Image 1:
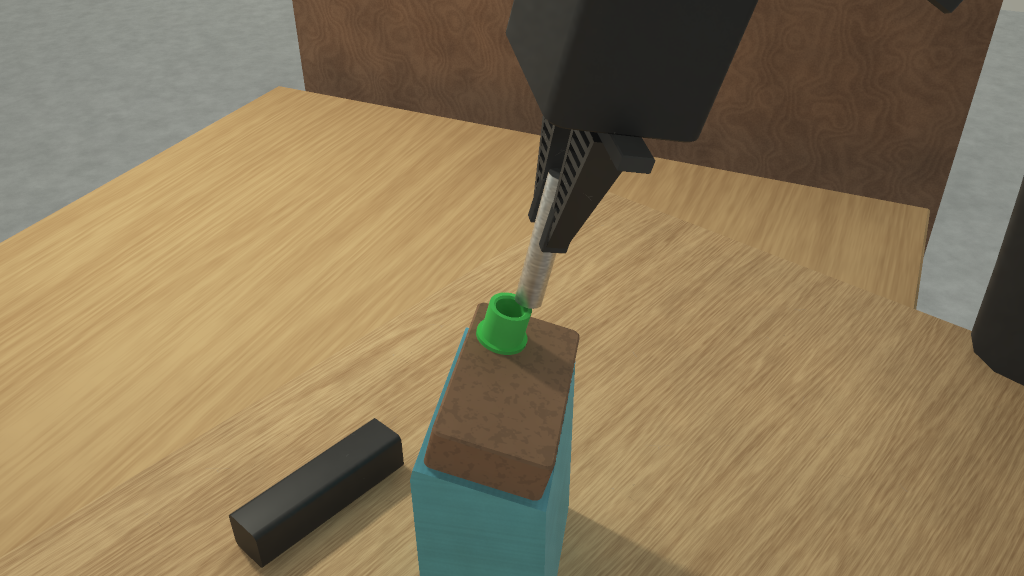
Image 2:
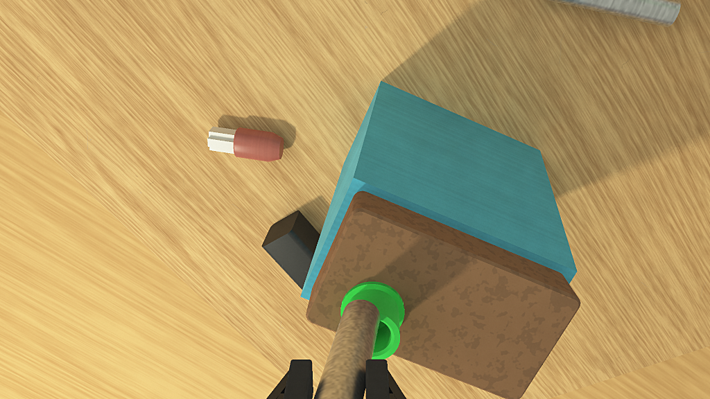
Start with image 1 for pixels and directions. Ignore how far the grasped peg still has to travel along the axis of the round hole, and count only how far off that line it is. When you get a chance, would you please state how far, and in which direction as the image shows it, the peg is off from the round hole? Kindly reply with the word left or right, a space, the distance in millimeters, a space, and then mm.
right 6.3 mm
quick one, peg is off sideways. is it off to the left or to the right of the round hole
to the right
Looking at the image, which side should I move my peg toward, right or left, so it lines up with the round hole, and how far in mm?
Left, 6.3 mm
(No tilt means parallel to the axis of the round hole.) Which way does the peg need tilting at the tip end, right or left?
Left
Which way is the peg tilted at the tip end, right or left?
Right
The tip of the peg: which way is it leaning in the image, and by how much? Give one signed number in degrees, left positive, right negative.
-2°
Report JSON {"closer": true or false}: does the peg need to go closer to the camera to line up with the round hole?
{"closer": true}
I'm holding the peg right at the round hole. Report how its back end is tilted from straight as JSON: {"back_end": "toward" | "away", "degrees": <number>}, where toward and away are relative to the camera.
{"back_end": "away", "degrees": 6}
